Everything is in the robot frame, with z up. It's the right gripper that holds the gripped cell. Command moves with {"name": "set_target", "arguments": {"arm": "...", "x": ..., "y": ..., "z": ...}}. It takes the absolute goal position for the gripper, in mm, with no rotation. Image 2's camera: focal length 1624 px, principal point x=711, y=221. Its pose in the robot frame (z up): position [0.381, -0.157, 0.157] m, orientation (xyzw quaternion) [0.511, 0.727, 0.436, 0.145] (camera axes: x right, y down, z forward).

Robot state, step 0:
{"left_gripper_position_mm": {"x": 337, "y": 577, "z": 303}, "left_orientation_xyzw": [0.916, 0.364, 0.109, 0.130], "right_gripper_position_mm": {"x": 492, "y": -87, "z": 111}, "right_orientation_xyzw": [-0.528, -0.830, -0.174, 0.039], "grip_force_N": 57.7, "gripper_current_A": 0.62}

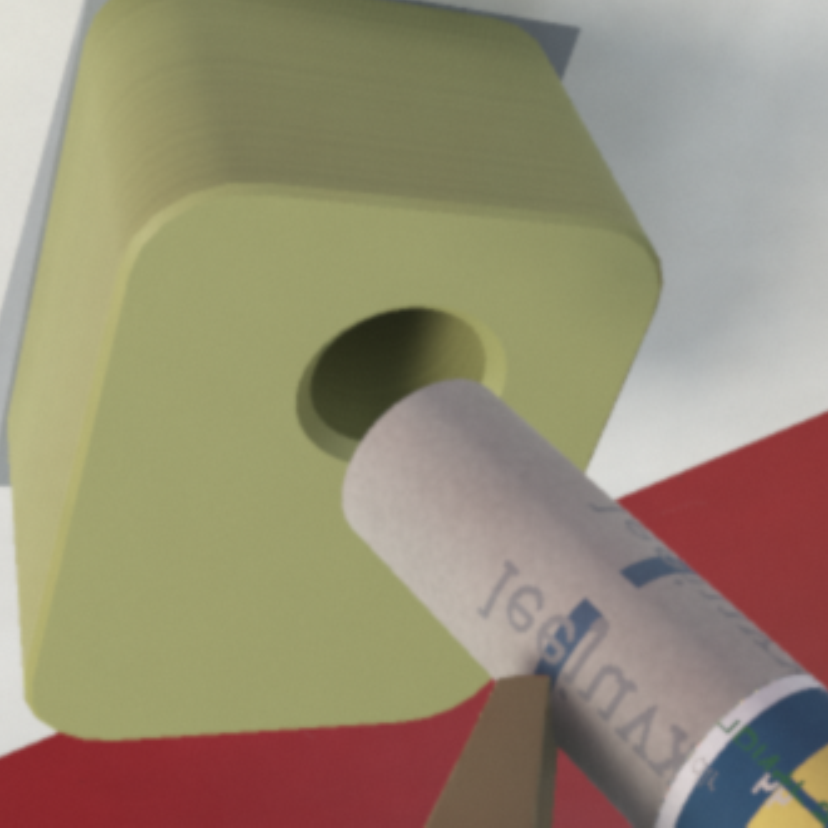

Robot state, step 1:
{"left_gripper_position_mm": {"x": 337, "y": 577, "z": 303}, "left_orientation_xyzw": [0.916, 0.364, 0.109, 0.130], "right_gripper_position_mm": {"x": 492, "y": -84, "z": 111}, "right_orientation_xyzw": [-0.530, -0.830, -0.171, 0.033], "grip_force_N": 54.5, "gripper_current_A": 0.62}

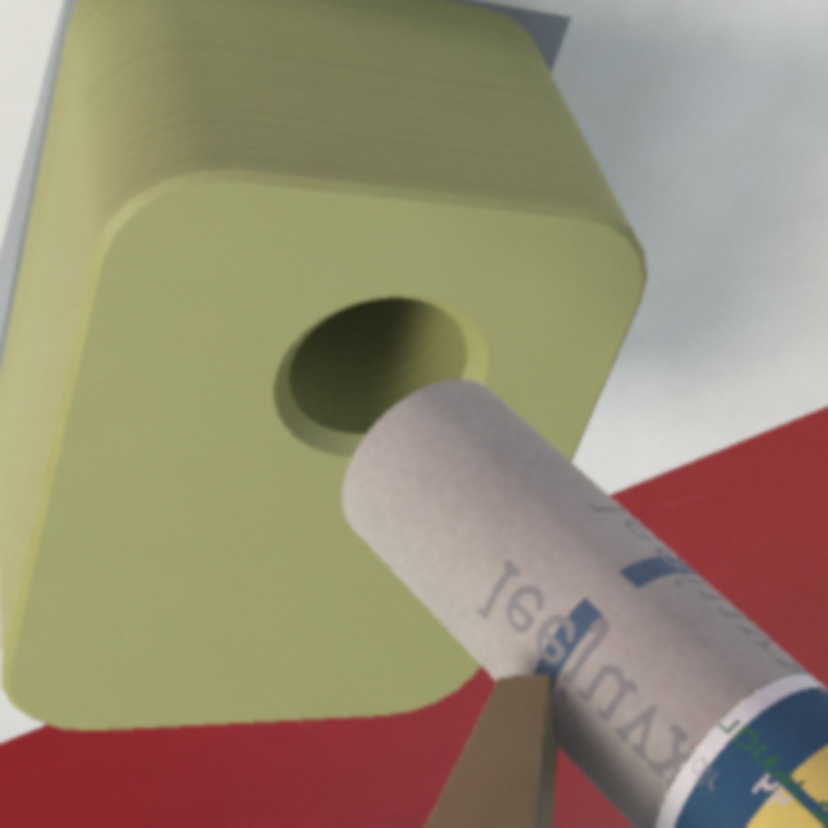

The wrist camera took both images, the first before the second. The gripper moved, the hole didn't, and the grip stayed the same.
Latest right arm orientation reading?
[-0.530, -0.830, -0.171, 0.033]
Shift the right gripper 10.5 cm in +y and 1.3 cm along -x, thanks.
{"name": "set_target", "arguments": {"arm": "right", "x": 479, "y": 21, "z": 111}}
